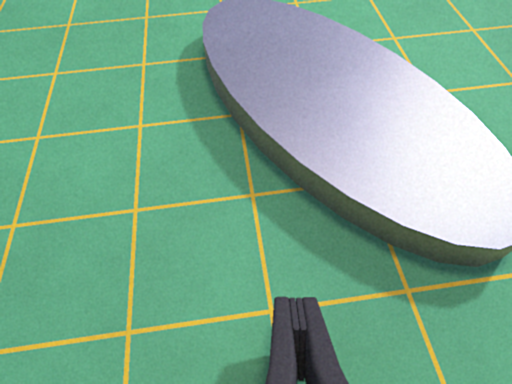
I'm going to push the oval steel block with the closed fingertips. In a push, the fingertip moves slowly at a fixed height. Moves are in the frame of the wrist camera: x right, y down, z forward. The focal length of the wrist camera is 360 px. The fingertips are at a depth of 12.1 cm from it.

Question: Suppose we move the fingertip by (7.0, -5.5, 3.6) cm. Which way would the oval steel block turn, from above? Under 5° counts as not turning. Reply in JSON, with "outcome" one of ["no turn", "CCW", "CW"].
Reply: {"outcome": "CCW"}

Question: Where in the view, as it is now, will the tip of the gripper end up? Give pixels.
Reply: (447, 166)

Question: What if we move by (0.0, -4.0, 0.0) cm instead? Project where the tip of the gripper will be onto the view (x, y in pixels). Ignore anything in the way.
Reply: (294, 202)
